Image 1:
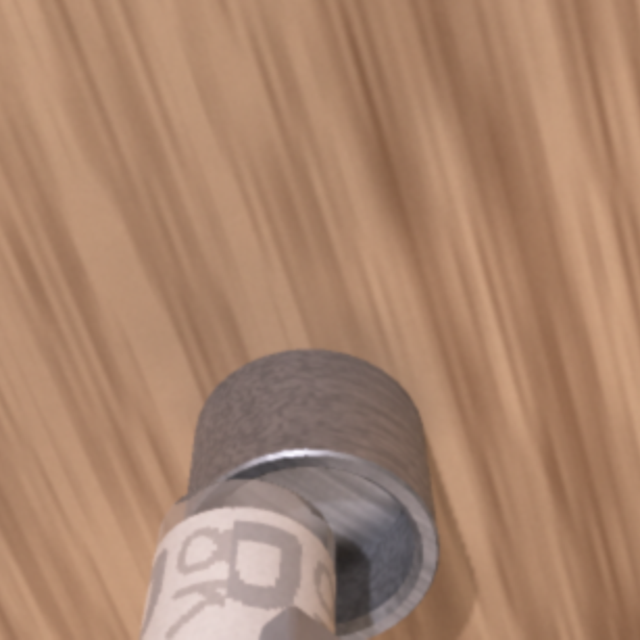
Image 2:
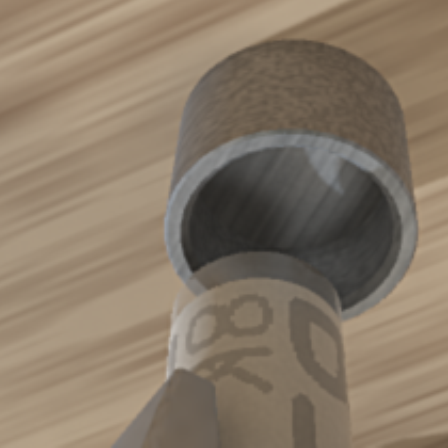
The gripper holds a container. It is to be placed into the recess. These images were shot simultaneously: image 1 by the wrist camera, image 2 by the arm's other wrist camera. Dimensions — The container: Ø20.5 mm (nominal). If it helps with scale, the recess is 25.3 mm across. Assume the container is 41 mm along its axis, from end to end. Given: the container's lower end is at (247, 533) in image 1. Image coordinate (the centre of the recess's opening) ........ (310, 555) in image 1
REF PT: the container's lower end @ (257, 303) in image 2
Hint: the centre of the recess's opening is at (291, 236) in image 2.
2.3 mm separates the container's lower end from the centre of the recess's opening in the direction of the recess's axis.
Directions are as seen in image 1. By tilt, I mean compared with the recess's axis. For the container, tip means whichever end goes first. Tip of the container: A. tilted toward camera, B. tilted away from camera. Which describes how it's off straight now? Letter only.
A
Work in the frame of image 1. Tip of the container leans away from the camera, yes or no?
No
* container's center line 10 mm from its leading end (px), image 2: (256, 372)
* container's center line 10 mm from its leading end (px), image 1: (240, 606)
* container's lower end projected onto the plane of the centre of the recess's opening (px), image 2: (257, 288)
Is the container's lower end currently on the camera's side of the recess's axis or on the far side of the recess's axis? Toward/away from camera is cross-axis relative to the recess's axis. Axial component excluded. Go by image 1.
camera's side
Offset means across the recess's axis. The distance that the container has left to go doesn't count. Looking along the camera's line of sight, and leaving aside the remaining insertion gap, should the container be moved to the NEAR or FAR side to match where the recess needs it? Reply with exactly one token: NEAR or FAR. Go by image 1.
FAR
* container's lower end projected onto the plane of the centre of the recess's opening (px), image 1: (248, 518)
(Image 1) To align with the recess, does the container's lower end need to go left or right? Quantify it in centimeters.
0.75 cm right
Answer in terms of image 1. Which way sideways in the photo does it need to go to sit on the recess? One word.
right
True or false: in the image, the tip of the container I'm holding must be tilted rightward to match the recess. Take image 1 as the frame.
False
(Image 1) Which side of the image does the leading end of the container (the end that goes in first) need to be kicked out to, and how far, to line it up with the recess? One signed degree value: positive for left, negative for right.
2°
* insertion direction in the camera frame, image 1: [0.01, -0.36, 0.93]
